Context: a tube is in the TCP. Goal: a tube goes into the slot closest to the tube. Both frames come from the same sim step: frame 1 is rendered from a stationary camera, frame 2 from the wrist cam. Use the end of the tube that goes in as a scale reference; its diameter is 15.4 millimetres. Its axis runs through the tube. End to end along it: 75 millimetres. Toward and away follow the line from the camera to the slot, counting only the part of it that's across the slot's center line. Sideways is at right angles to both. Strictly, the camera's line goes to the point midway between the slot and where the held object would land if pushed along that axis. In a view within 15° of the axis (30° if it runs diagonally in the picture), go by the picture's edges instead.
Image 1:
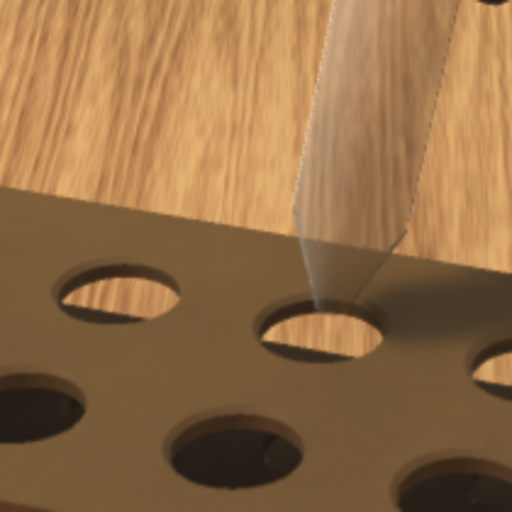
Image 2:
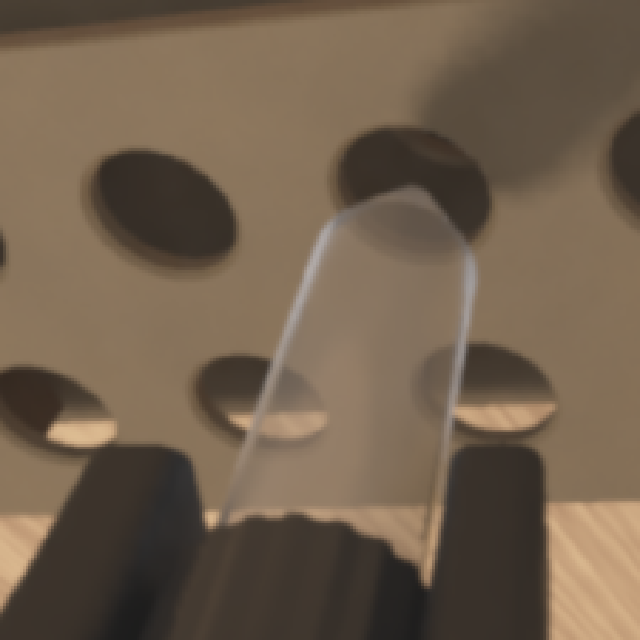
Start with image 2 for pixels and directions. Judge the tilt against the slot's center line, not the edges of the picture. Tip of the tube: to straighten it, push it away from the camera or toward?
Toward

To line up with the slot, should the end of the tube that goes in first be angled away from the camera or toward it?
toward

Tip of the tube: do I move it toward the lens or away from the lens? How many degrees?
Toward the lens, 12°

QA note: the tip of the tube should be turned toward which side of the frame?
Right

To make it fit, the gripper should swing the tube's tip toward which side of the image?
Right

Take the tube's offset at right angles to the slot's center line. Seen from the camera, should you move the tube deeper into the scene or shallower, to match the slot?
Deeper
